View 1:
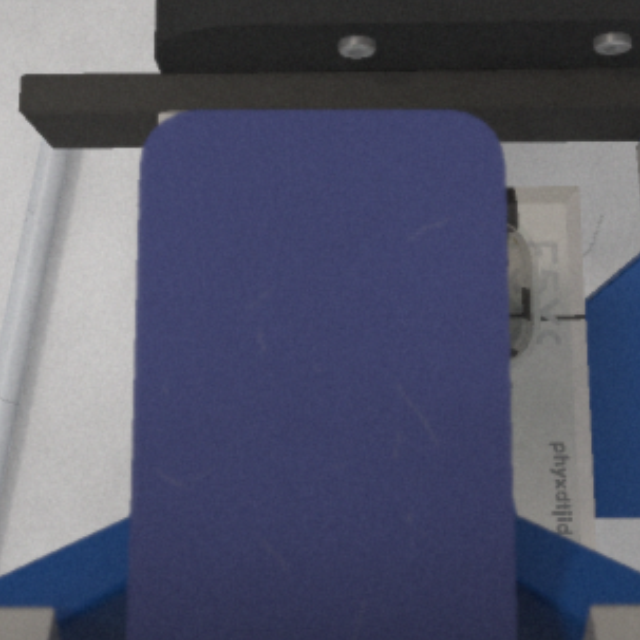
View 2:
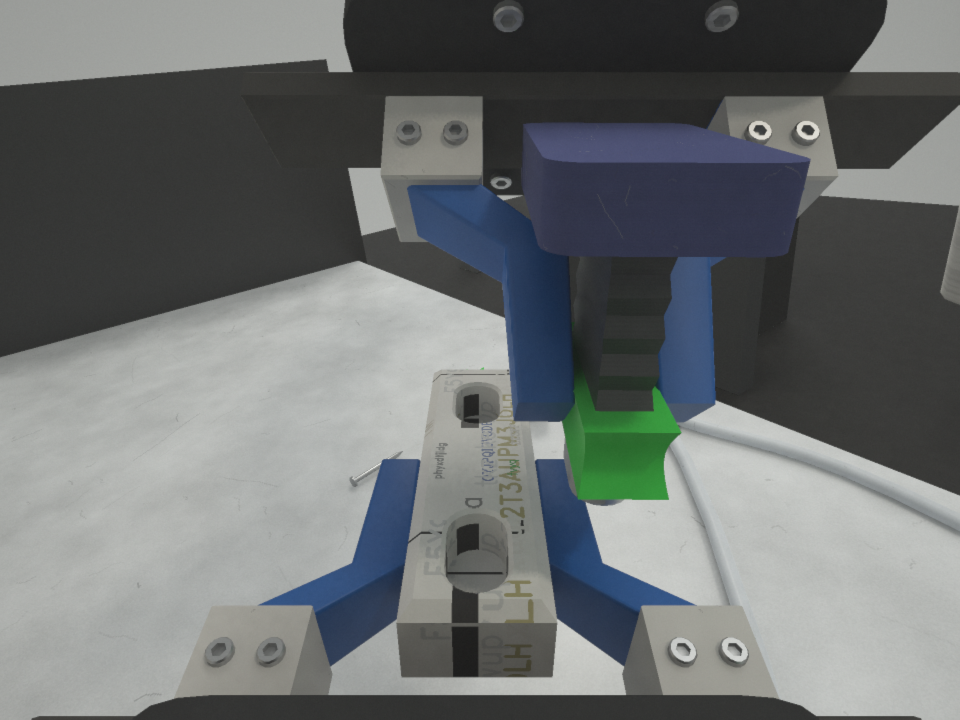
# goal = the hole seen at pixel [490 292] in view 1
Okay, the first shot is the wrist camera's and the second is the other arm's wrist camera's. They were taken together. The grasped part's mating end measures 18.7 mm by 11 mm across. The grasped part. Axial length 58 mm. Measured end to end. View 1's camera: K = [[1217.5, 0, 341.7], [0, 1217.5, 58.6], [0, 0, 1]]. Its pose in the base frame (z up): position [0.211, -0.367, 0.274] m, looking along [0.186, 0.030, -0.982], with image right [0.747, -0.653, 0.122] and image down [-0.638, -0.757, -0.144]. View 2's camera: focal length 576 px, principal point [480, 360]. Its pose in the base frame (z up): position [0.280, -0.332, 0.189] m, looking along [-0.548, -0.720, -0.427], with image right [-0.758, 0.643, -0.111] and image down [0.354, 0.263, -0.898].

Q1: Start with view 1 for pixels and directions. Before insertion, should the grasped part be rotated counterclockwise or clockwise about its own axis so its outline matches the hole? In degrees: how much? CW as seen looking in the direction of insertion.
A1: 1 degree counterclockwise
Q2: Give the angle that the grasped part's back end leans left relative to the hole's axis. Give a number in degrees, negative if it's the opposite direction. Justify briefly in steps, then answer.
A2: Leading end at [324, 367]
50 mm back along its center line: [322, 417]
If it were straight, that would be at [322, 417]
The difference has a component of 0.0 px right
At about 12.3 px/mm, that's 0.0 / 12.3 = 0.0 mm
Its back end leans asin(0.0 / 50) = 0° that way
Answer: 0
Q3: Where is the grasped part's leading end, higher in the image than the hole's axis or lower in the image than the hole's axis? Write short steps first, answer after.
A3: Leading end at [324, 367], hole at [490, 292]
Gap along the axis ≈ 9.7 mm
Pushed straight in, it lands at [325, 360]
Its miss has a component of 68.7 px toward the bottom of the picture
Scale that way ≈ 7.84 px/mm
Offset = 68.7 / 7.84 = 8.8 mm
Answer: lower
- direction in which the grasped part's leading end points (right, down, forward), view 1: [-0.01, 0.17, 0.99]
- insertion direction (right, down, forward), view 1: [-0.01, 0.17, 0.99]
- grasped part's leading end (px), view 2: [595, 473]
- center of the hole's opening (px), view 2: [476, 546]
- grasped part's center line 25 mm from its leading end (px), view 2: [609, 351]
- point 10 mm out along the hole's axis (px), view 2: [476, 503]
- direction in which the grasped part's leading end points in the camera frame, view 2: [0.00, 0.89, 0.45]
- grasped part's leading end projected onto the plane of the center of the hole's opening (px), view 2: [590, 514]
